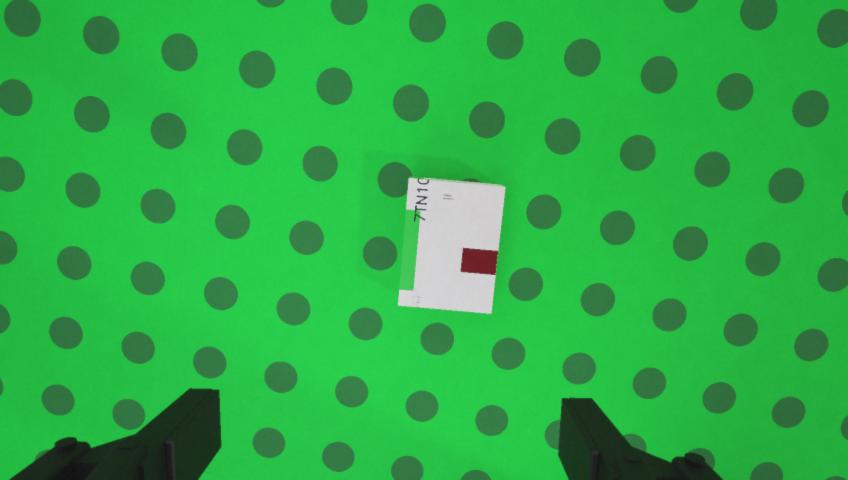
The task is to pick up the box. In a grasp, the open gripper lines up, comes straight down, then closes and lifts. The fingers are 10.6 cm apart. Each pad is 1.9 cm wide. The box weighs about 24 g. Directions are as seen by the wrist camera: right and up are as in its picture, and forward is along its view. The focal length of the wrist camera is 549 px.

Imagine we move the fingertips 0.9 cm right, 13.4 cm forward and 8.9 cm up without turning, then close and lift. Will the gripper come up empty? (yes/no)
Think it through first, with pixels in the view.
Open fingertips: (326, 181) and (516, 185)
Their height above the table: 1.8 cm
Way in: clear.
The fingers overlap it by 0.8 cm from their tips.
Width at the pads: 5.3 cm
Once gripped, the pads press on it head-on.
Weight: about 24 g
Center of mass: (449, 243), 3.2 cm horizontally from the middle of where it's gripped
The pads can hold that.
Answer: no
